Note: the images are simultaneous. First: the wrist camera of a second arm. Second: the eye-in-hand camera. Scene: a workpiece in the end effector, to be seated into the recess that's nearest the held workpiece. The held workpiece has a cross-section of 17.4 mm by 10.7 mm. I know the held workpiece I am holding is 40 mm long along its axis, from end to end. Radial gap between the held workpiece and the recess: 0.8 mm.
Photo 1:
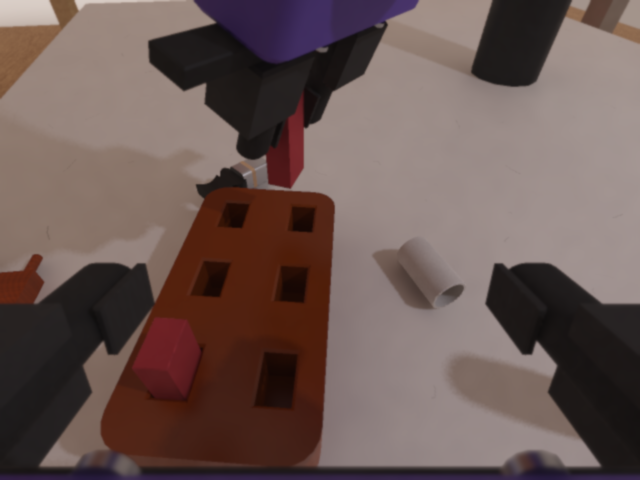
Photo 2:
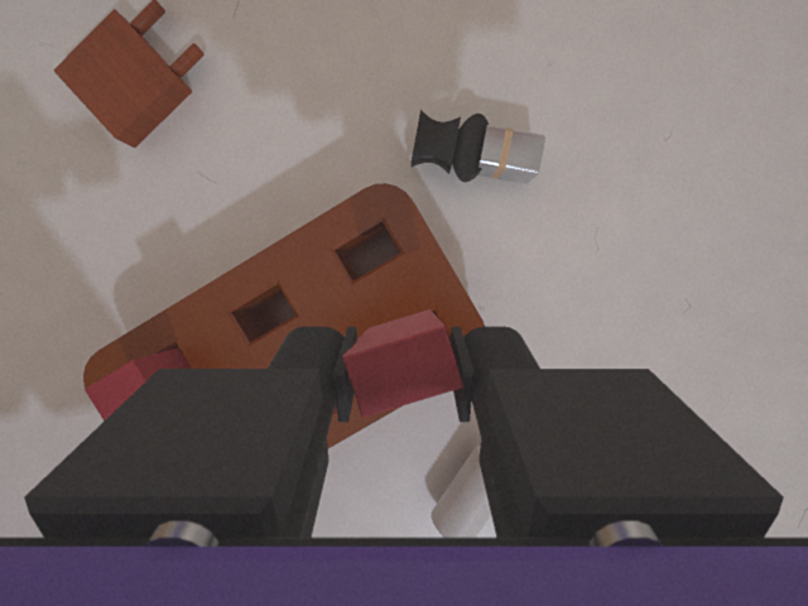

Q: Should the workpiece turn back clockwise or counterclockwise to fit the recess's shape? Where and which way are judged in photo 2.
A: counterclockwise
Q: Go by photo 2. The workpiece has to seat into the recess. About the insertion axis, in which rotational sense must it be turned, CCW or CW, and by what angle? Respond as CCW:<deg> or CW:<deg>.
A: CCW:14
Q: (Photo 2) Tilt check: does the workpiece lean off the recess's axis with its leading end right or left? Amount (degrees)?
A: 1° left
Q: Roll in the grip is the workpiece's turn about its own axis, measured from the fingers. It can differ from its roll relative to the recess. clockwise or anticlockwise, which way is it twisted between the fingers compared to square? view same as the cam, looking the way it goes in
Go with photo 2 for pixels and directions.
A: anticlockwise
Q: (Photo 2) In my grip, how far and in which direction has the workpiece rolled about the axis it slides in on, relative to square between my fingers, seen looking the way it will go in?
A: 17° counterclockwise
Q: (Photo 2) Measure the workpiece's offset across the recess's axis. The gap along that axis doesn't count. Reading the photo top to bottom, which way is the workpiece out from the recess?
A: Toward the top
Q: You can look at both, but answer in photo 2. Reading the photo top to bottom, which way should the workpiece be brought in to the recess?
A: Toward the bottom
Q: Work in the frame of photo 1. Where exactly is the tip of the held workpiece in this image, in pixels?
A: [286, 176]
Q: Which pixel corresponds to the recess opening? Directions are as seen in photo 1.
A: [301, 217]
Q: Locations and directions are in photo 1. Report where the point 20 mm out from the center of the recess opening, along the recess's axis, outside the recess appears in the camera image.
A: [300, 185]
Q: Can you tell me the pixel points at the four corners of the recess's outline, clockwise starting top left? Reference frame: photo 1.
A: [291, 204], [315, 206], [312, 231], [287, 229]
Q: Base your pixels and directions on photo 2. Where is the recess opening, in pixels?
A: [419, 340]
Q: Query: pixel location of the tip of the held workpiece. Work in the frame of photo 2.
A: [404, 337]
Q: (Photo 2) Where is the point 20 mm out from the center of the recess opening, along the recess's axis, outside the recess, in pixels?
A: [421, 350]
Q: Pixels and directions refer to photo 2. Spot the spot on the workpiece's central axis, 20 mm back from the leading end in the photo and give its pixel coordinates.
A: [404, 350]
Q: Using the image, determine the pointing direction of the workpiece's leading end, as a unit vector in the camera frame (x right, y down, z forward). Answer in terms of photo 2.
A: [0.01, -0.05, 1.00]
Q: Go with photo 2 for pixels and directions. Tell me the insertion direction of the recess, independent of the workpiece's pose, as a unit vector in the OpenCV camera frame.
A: [0.02, -0.05, 1.00]
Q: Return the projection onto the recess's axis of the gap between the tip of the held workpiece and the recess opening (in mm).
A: 25.9
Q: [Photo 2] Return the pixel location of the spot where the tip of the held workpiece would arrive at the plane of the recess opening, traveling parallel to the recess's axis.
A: [406, 326]
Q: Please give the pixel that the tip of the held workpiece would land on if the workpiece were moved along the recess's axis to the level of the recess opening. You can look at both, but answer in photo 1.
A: [288, 218]
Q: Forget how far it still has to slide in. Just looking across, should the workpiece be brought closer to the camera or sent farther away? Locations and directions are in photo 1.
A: farther away
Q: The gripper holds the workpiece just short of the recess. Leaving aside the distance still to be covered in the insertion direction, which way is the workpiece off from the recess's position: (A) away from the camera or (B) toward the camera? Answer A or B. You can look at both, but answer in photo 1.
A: B
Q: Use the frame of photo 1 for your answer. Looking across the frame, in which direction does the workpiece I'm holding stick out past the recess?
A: To the left.
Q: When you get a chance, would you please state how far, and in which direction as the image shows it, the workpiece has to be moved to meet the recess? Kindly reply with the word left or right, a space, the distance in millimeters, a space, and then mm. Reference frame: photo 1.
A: right 6.5 mm
